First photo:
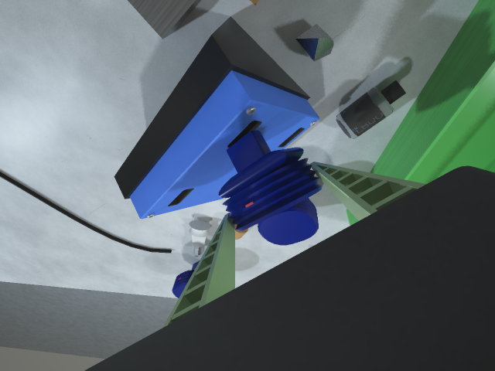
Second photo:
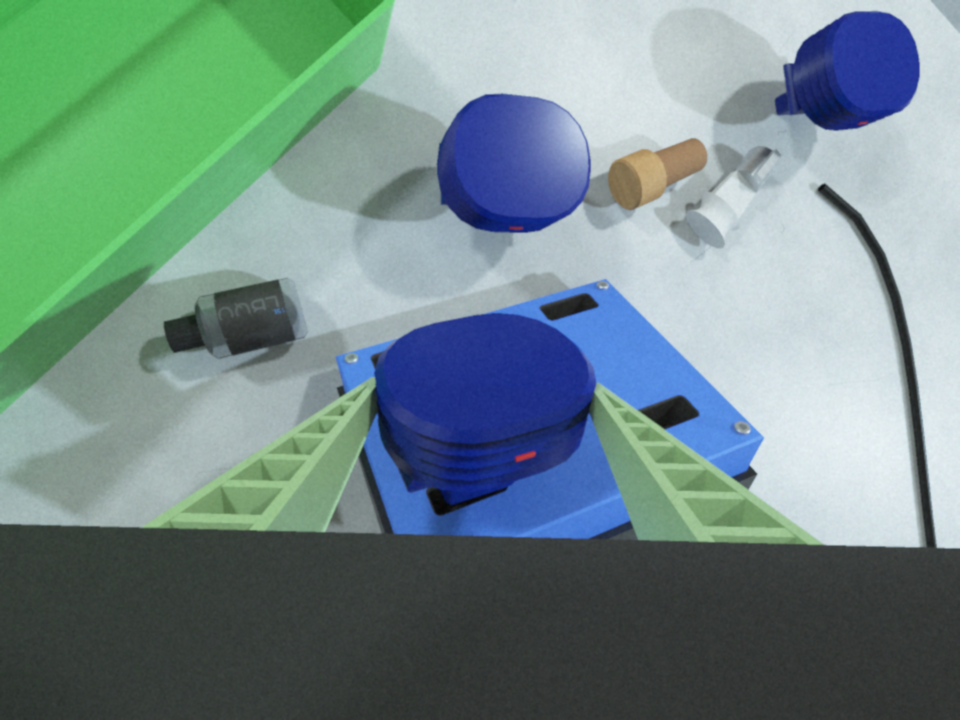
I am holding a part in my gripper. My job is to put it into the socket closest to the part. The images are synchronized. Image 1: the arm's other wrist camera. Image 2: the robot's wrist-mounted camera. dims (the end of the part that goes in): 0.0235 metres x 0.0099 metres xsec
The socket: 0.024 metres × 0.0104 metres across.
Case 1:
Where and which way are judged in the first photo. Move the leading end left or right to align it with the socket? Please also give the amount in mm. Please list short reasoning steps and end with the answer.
Leading end at [242, 140], socket at [244, 134]
Gap along the axis ≈ 2.1 mm
Pushed straight in, it lands at [240, 137]
Its miss has a component of 4.8 px left
Scale that way ≈ 1.64 px/mm
Offset = 4.8 / 1.64 = 2.9 mm
=> right, 2.9 mm

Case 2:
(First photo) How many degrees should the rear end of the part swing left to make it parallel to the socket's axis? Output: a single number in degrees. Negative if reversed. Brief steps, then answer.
Leading end at [242, 140]
30 mm back along its center line: [265, 183]
If it were straight, that would be at [267, 181]
The difference has a component of 3.5 px left
At about 1.69 px/mm, that's 3.5 / 1.69 = 2.1 mm
Its rear end leans asin(2.1 / 30) = 4° that way, so its leading end points right
=> -4

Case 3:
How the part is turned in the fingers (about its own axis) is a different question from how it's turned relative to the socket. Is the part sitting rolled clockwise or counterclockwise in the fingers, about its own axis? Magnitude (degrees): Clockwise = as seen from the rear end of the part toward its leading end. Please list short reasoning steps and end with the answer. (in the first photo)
Across its leading end, its midline runs from [230, 149] to [255, 130]
Square in the fingers, that would run from [226, 149] to [258, 131]
So it's rolled about 25° counterclockwise
=> counterclockwise, 25 degrees

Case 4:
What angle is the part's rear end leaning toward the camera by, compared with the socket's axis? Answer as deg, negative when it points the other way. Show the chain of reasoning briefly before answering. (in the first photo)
If it were straight, the part would be seen about 68° from end-on
It's seen about 75° from end-on
Its rear end leans 75 - 68 = 7° away from the camera, so its leading end points toward the camera
=> -7
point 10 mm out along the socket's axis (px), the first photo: [252, 147]
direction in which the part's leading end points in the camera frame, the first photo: [-0.46, -0.88, 0.11]
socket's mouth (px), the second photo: [467, 488]
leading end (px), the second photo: [476, 483]
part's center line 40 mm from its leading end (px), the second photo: [485, 387]
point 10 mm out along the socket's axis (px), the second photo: [465, 470]
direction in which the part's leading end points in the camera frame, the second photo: [-0.06, 0.78, 0.62]
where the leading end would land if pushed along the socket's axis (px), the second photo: [476, 487]
